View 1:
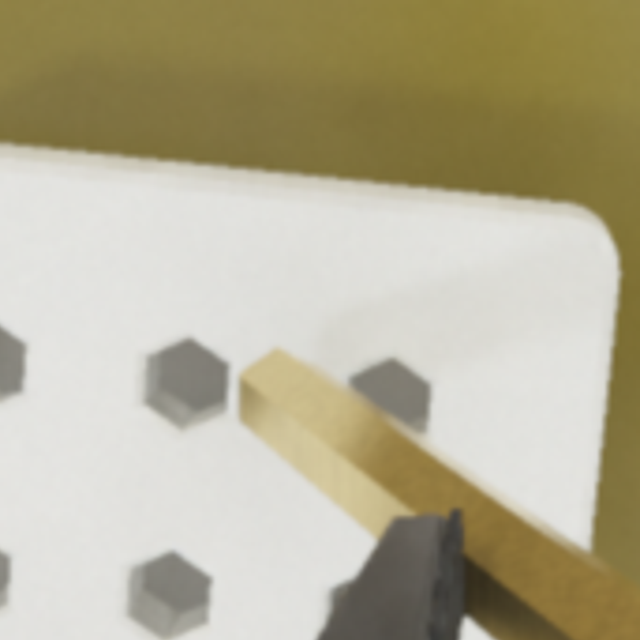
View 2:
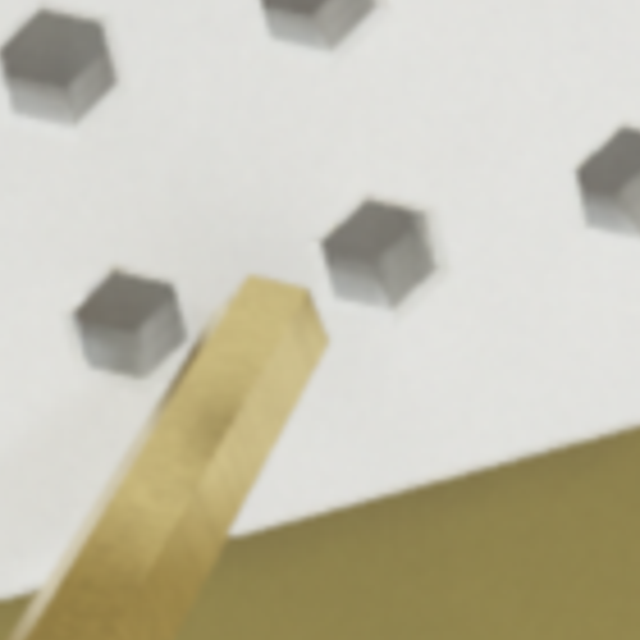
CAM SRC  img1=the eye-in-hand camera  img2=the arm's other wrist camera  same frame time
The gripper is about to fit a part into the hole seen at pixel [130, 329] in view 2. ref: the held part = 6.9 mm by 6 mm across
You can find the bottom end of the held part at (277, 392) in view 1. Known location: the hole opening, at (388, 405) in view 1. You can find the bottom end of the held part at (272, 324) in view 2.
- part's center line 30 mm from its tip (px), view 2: (117, 594)
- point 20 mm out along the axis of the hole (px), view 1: (370, 462)
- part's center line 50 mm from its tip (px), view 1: (544, 597)
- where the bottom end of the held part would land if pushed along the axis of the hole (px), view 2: (265, 304)
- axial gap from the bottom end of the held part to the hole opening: 3.2 mm
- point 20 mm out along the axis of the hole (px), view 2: (162, 472)
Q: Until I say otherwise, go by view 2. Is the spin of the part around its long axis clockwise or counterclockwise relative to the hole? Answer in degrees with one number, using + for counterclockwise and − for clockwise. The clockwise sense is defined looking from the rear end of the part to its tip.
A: 7.3
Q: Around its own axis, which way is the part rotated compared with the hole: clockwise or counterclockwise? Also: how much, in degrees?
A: counterclockwise, 7.3°
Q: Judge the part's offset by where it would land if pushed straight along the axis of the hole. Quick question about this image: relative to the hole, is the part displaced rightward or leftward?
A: It's displaced rightward.
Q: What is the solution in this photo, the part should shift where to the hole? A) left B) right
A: A
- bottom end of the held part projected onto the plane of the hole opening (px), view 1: (282, 384)
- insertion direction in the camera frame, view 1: [-0.03, -0.14, 0.99]
